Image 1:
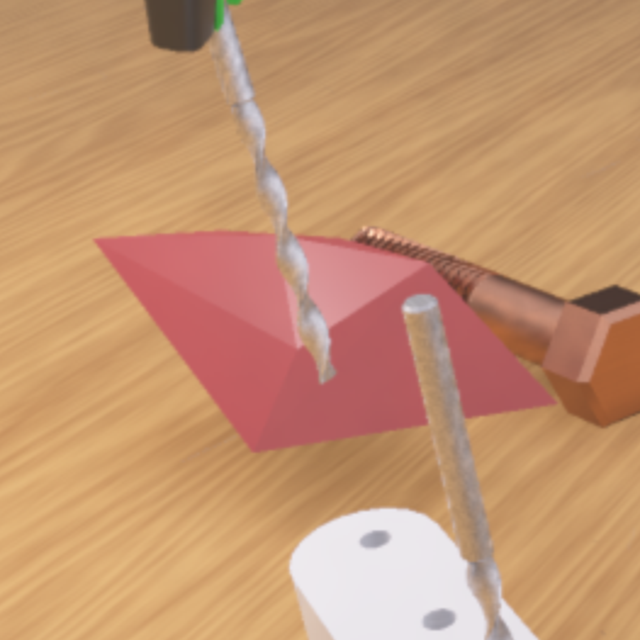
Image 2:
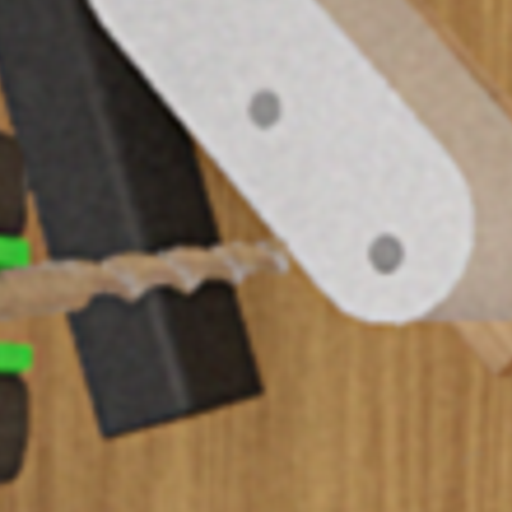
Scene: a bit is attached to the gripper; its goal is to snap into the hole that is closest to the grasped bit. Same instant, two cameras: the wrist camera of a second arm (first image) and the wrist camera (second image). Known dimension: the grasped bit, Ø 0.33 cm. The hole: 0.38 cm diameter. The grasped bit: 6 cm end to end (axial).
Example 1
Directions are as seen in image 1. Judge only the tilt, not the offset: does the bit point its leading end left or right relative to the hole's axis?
right
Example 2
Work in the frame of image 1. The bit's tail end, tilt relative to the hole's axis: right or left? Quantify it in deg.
3° left
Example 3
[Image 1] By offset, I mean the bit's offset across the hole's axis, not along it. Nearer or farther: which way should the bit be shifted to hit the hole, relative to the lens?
Nearer
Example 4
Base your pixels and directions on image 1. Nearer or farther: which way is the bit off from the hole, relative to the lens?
Farther
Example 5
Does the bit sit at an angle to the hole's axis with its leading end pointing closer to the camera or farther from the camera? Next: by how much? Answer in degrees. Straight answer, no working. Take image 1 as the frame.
7° closer
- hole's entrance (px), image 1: [375, 539]
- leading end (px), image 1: [327, 377]
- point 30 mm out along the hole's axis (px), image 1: [317, 305]
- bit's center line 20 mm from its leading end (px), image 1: [276, 211]
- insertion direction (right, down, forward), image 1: [0.24, 0.93, 0.29]
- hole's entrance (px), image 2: [385, 254]
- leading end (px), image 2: [281, 257]
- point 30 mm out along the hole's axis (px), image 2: [202, 244]
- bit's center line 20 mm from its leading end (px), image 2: [165, 273]
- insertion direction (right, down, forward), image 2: [0.40, -0.03, 0.92]
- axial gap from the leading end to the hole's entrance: 21 mm
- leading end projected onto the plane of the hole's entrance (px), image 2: [399, 263]
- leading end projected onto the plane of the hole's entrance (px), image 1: [366, 534]
